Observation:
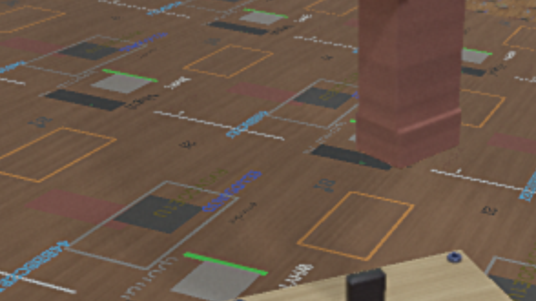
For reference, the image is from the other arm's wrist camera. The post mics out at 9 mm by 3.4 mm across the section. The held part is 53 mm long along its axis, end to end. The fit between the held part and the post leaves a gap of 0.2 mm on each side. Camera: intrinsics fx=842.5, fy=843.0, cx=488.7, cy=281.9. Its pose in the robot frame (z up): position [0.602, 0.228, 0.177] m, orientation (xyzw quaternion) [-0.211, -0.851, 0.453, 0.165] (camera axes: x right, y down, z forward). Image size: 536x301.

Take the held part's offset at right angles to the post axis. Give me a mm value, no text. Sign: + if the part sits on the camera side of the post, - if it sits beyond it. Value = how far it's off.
-8
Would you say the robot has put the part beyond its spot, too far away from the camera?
Yes
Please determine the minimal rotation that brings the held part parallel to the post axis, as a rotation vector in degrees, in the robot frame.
[0, -1, 0]
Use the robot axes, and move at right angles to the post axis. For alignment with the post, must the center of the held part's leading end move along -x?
No
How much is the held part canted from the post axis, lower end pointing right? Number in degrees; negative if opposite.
0
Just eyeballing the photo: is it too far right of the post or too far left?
It's too far right.
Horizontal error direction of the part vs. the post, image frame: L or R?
R
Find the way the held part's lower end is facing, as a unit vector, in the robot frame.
[-0.01, 0.00, -1.00]
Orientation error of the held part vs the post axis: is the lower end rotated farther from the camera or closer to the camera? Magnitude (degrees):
0 degrees
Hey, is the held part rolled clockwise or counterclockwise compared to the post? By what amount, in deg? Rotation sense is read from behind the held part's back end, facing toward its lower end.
Counterclockwise, 20 degrees
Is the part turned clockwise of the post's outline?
No.
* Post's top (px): (366, 272)
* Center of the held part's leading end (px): (408, 146)
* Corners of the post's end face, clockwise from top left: (348, 274), (379, 267), (383, 271), (351, 278)
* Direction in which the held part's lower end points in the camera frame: [-0.08, 0.84, 0.54]
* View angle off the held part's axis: 66 degrees
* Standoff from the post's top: 28 mm
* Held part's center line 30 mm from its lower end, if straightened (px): (414, 7)
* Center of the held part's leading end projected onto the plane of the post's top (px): (403, 255)
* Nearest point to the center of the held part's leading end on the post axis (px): (367, 160)
